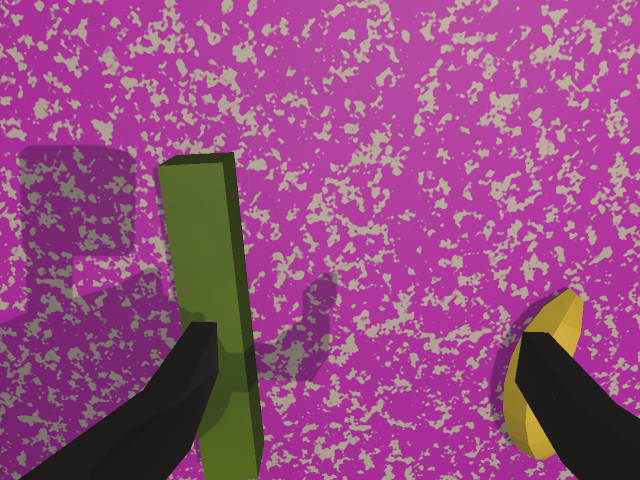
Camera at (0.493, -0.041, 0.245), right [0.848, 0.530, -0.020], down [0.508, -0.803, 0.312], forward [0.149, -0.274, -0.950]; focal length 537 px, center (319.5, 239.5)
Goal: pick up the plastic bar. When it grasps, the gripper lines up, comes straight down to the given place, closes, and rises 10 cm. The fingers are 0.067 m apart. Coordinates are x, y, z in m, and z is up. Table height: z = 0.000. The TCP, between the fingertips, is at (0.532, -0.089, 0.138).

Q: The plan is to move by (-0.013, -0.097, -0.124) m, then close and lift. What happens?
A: It's held firmly, and lifts cleanly.

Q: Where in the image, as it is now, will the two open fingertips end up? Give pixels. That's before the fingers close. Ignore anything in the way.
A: (151, 355) and (287, 359)

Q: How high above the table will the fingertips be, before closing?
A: 0.014 m
